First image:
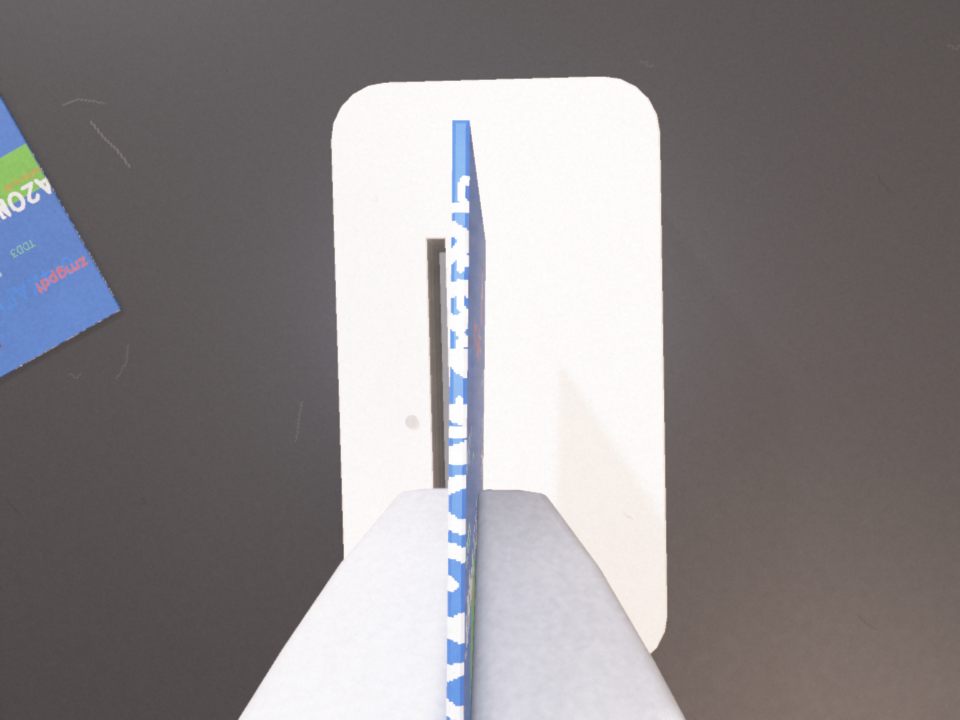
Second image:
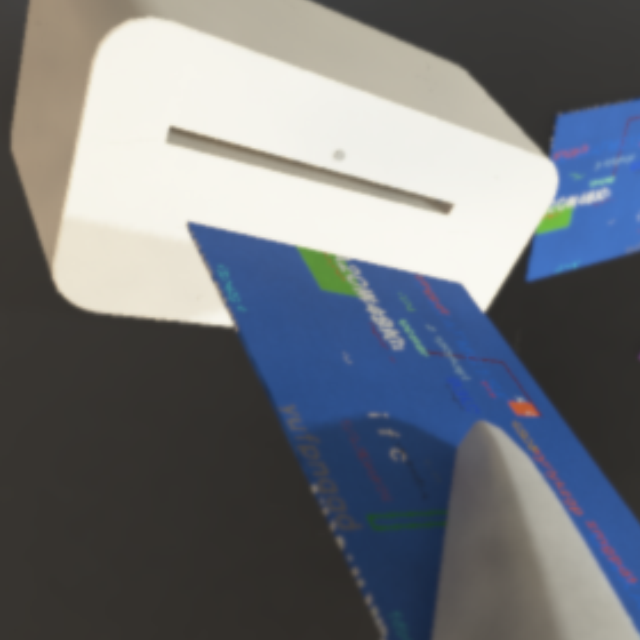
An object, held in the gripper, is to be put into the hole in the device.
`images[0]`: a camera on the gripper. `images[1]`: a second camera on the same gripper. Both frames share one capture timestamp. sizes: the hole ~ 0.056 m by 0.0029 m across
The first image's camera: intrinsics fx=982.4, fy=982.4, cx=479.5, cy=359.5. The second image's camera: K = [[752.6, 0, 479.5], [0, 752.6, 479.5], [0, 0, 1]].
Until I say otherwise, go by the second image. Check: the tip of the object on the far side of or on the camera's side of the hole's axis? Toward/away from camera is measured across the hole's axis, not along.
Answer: Far side

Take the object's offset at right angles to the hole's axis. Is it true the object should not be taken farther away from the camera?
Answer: Yes

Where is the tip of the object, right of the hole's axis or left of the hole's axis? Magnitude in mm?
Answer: Left, 5.6 mm

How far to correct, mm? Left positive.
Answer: -5.6 mm

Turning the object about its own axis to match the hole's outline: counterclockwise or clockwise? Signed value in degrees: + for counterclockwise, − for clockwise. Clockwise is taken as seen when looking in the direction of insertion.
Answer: 2.0

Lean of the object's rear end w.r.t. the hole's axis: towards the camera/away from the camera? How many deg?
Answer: 0.0°

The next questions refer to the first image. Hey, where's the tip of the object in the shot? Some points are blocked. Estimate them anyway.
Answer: [480, 437]

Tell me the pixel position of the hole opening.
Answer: [440, 420]

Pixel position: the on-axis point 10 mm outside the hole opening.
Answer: [436, 428]

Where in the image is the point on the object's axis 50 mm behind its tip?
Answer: [472, 507]

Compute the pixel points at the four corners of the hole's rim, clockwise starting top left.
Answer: [426, 238], [445, 238], [454, 599], [436, 600]

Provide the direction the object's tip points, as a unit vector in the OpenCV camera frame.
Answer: [0.02, -0.05, 1.00]

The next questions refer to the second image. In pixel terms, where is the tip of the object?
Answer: [342, 257]

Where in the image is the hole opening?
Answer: [329, 178]

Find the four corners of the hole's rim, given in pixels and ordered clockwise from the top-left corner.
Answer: [169, 126], [455, 204], [448, 216], [165, 143]

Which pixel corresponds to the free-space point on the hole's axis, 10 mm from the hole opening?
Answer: [351, 210]

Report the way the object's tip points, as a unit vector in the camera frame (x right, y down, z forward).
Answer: [-0.47, -0.75, 0.47]

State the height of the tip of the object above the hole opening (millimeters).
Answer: 14.4 mm

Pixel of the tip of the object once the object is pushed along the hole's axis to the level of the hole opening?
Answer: [312, 208]

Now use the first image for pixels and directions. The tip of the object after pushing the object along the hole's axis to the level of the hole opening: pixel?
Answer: [482, 425]

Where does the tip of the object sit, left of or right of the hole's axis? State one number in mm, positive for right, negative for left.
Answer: 6.4

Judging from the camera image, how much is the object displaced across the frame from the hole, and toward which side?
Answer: 6.4 mm toward the right

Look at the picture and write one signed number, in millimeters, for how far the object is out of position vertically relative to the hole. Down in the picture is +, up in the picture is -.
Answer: +0.8 mm

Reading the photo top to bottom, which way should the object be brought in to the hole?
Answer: Toward the top

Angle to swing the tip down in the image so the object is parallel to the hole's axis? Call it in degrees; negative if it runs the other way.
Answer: 0.0
